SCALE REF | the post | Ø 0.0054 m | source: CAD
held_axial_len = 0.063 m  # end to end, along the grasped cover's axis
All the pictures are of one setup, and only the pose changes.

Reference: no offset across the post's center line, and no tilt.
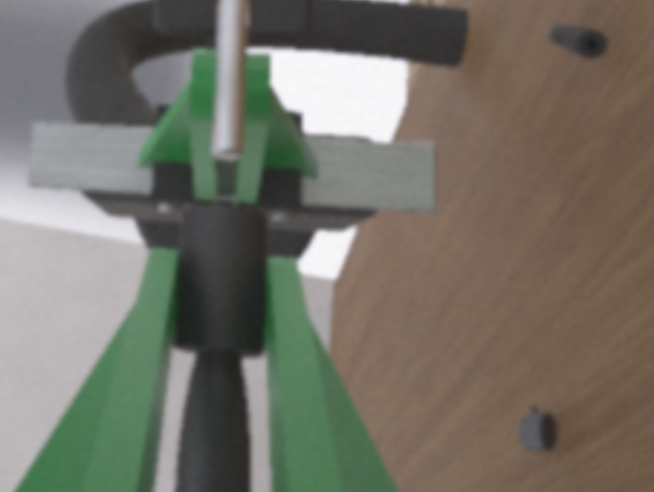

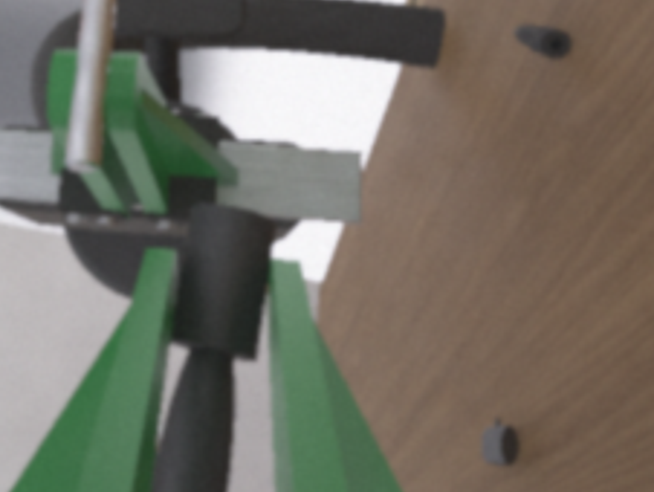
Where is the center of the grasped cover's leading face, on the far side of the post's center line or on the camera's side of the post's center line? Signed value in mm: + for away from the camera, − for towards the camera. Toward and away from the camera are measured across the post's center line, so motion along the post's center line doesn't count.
14.3
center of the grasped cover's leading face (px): (234, 215)
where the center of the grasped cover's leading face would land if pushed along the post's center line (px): (234, 203)

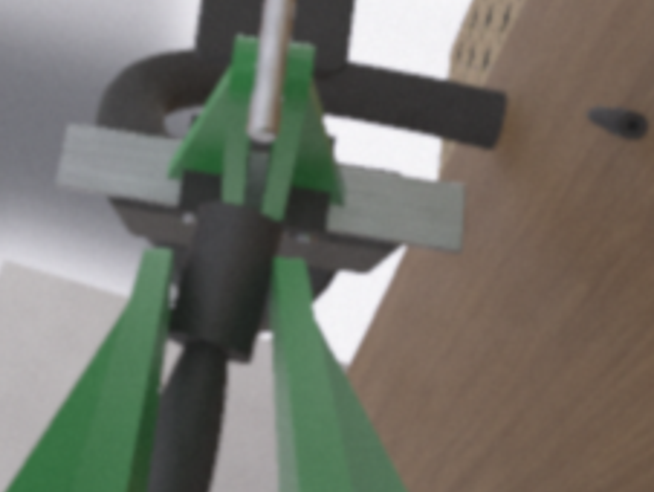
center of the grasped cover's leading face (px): (241, 218)
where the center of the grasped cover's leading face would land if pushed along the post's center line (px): (253, 134)

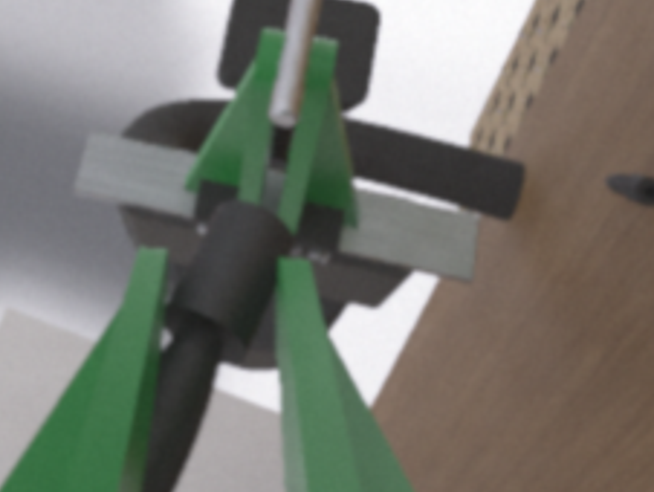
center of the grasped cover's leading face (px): (255, 227)
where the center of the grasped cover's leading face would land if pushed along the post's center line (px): (277, 118)
